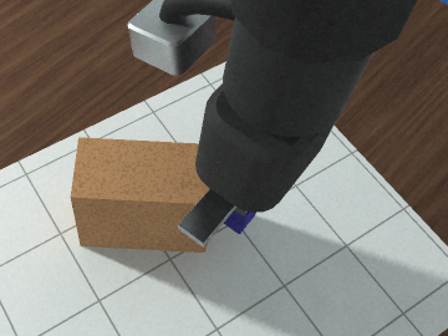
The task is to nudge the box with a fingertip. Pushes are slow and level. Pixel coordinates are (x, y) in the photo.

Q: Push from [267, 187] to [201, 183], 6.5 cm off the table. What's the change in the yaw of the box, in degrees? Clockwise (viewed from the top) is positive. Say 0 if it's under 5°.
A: 0
